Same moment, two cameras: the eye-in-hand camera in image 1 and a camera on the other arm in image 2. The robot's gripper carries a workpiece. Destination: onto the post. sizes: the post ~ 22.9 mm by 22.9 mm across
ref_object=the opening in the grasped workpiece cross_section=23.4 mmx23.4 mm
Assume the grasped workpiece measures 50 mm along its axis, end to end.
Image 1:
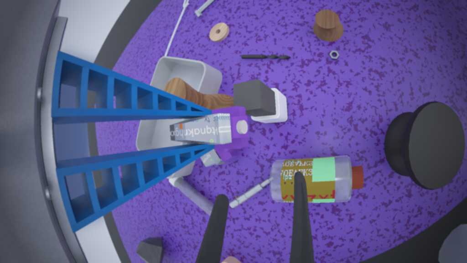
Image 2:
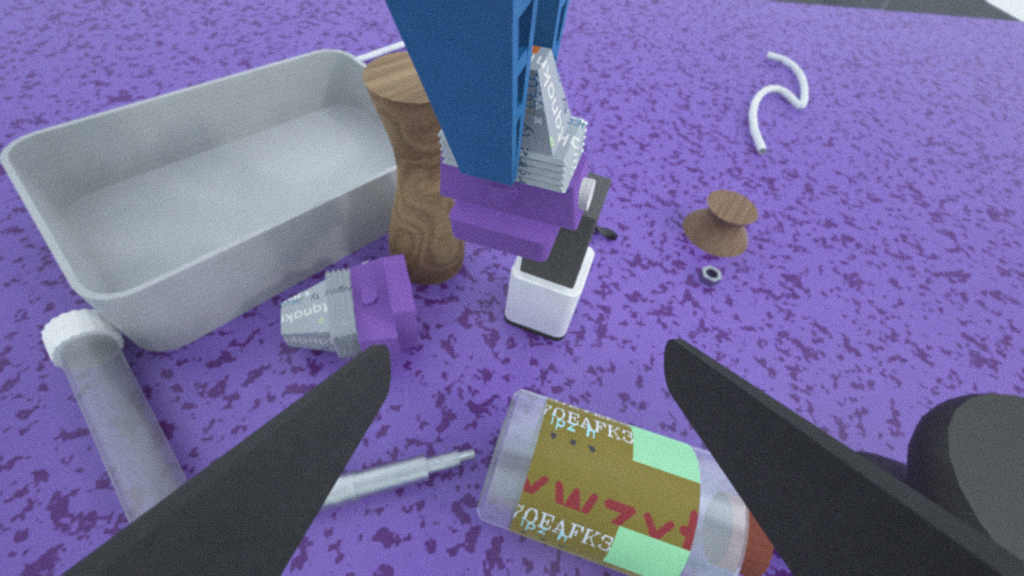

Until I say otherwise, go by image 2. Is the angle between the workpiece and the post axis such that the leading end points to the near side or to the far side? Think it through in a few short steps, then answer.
If it were straight, the workpiece would be seen about 47° from end-on
It's seen about 43° from end-on
Its back end leans 47 - 43 = 4° to the near side, so its leading end points to the far side
Final answer: far side
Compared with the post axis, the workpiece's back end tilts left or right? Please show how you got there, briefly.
Leading end at [514, 215]
10 mm back along its center line: [514, 191]
If it were straight, that would be at [517, 190]
The difference has a component of 3.4 px left
At about 3.41 px/mm, that's 3.4 / 3.41 = 1.0 mm
Its back end leans asin(1.0 / 10) = 6° that way, so its leading end points right
Final answer: left
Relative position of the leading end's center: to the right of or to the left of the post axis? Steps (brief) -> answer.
Leading end at [514, 215], post at [573, 188]
Gap along the axis ≈ 3.0 mm
Pushed straight on, it lands at [513, 221]
Its miss has a component of 51.8 px left
Scale that way ≈ 3.02 px/mm
Offset = 51.8 / 3.02 = 17.2 mm
Final answer: left
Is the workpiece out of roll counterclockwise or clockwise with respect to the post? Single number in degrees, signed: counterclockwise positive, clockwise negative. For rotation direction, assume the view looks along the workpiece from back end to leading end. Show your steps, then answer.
Across its leading end, its midline runs from [470, 203] to [560, 227]
Matched to the post, that would run from [470, 203] to [560, 227]
So it's rolled about 0°
Final answer: 0
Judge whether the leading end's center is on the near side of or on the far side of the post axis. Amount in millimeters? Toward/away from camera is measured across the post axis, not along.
22.0 mm to the near side
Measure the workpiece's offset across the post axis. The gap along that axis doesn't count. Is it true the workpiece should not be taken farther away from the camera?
No
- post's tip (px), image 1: [246, 95]
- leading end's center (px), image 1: [230, 128]
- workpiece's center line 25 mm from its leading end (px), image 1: [208, 129]
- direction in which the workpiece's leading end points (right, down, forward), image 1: [0.58, -0.06, 0.81]
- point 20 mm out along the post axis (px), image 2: [587, 138]
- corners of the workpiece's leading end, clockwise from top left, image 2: [487, 172], [573, 194], [545, 264], [450, 237]
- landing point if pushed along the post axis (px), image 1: [232, 128]
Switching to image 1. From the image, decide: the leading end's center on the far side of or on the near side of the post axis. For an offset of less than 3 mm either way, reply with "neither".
far side
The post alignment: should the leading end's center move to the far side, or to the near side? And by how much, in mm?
4.2 mm to the near side
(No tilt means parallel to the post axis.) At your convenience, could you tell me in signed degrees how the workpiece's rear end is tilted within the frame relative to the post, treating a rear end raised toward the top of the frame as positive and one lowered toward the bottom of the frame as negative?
-7°
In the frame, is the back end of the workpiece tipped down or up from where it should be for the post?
down
